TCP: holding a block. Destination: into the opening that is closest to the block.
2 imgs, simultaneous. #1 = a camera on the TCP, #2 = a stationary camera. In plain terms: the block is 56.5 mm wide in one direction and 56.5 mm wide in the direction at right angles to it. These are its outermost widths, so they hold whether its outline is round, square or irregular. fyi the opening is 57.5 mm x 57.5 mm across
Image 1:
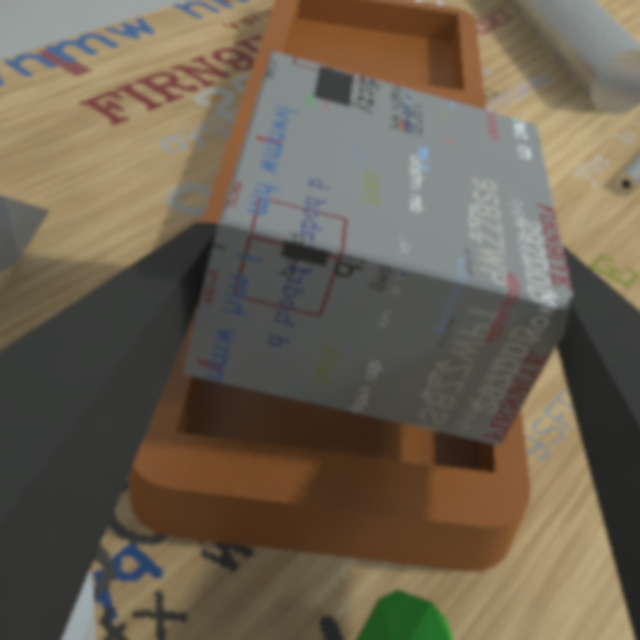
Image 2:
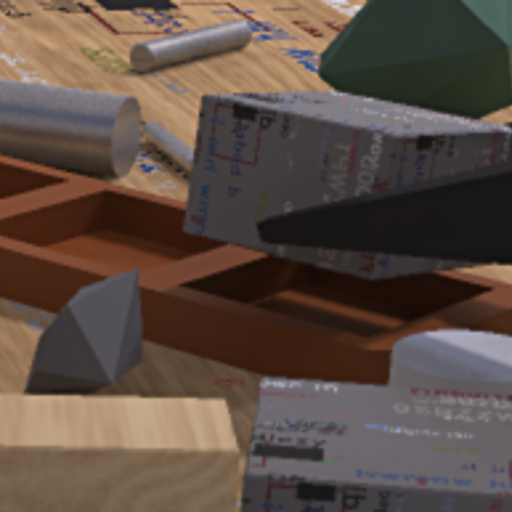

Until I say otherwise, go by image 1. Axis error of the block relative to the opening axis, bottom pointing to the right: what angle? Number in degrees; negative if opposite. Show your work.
Bottom at (354, 302)
30 mm back along its center line: (398, 183)
If it were straight, that would be at (376, 179)
The difference has a component of 22.5 px to the right
At about 5.58 px/mm, that's 22.5 / 5.58 = 4.0 mm
Its rear end leans asin(4.0 / 30) = 8° that way, so its bottom points to the left
Final answer: -8
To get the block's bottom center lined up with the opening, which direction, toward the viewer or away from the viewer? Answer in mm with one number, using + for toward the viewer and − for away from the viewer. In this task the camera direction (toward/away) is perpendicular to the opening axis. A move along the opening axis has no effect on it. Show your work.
Image 1: bottom at (354, 302), opening at (348, 338)
Image 2: bottom at (339, 249), opening at (337, 286)
Let g be the gap along the axis, d the offset away from image 1's camera, and s the offset to the right in image 1
s ≈ 0.0 mm
In image 1 it looks 7.1 mm out along the axis: 0.71 g + 0.7 d = 7.1
In image 2 it looks -0.3 mm across the axis (right is positive): -0.8 d + 0.6 s = -0.3
Solving: g = 9.6 mm, d = 0.4 mm
Final answer: 0.4
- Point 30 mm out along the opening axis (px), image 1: (368, 223)
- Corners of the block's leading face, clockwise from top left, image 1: (240, 188), (478, 248), (495, 443), (187, 374)
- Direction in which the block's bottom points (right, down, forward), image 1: [-0.28, 0.78, 0.56]
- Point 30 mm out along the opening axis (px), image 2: (347, 170)
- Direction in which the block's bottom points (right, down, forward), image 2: [-0.11, 0.94, 0.32]
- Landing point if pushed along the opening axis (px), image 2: (336, 286)
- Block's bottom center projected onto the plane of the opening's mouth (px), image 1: (348, 337)
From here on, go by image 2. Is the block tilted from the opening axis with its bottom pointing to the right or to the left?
Left
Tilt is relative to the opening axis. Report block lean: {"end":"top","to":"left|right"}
{"end":"top","to":"right"}
